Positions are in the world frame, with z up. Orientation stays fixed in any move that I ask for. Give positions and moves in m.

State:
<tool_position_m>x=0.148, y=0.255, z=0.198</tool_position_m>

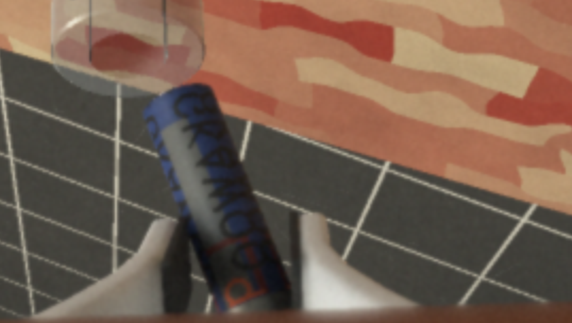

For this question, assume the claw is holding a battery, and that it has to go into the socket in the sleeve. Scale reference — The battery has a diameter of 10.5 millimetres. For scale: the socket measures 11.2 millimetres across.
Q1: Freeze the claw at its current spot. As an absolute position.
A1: x=0.148, y=0.255, z=0.198
